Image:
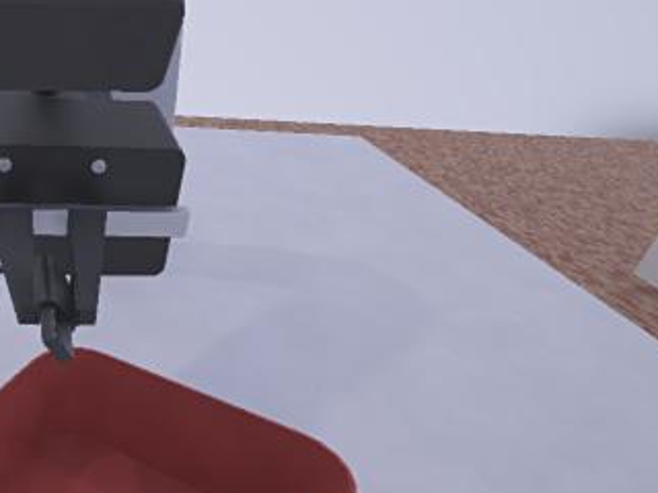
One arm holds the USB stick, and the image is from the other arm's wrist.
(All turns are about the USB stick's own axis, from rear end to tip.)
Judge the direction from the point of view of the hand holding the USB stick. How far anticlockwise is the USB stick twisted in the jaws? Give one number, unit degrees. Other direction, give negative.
-30
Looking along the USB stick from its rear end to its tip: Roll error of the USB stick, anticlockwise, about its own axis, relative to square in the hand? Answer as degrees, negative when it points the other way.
-30
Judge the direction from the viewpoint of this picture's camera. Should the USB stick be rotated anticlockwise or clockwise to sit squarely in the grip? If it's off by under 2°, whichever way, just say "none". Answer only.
Clockwise
